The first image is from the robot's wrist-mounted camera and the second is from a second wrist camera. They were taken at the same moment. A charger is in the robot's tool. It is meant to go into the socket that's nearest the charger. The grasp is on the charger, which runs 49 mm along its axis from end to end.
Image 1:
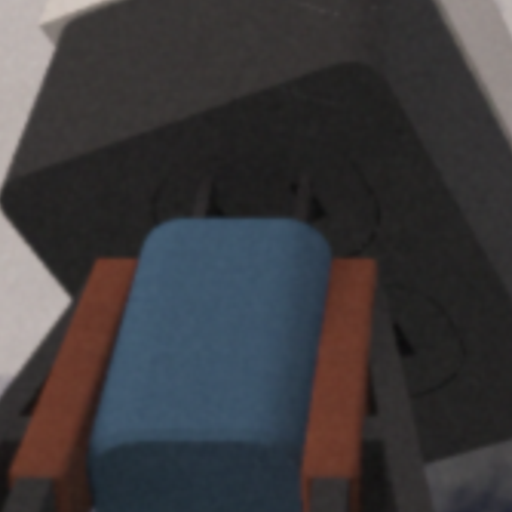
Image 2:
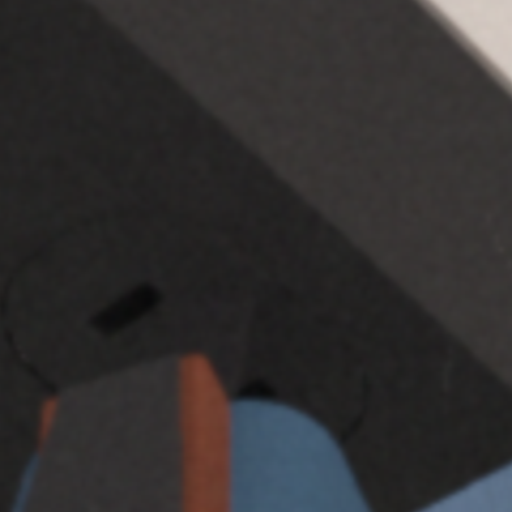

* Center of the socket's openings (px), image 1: [266, 215]
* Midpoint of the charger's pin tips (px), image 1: [259, 191]
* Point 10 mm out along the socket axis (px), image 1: [258, 270]
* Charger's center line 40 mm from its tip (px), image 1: [214, 441]
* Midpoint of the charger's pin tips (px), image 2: [244, 358]
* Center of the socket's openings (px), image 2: [183, 357]
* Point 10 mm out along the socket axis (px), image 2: [158, 445]
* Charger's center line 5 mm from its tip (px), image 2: [235, 401]
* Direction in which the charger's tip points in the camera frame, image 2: [0.15, -0.61, 0.78]
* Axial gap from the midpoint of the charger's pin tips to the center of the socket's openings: 1.9 mm
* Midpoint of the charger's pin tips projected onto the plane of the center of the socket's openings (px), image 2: [248, 342]
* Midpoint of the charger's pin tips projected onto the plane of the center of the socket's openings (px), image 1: [260, 182]
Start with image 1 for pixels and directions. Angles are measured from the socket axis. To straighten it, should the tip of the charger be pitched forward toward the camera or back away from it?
The tip should be pitched forward toward the camera.
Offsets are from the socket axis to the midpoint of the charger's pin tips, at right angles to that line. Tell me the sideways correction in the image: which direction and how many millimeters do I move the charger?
Right, 1.5 mm
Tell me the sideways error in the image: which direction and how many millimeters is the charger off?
Left, 1.5 mm
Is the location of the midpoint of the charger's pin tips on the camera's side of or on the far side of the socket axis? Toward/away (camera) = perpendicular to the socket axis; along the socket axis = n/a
Camera's side
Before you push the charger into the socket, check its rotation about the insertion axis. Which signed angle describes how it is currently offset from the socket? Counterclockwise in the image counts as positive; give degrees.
-23°
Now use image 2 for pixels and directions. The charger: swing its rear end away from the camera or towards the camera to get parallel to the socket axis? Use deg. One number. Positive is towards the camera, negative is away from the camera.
-1
